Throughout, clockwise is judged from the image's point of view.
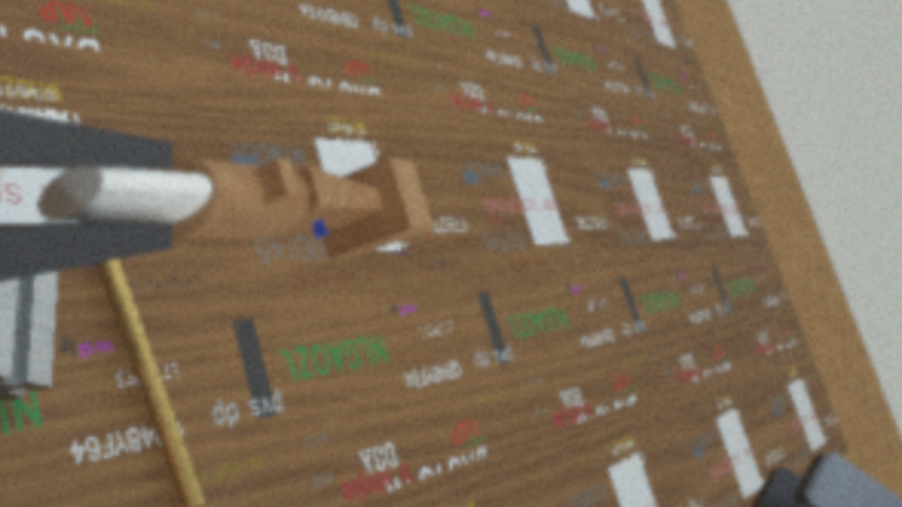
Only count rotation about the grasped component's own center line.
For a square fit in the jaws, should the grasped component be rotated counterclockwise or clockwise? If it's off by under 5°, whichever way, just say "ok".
clockwise
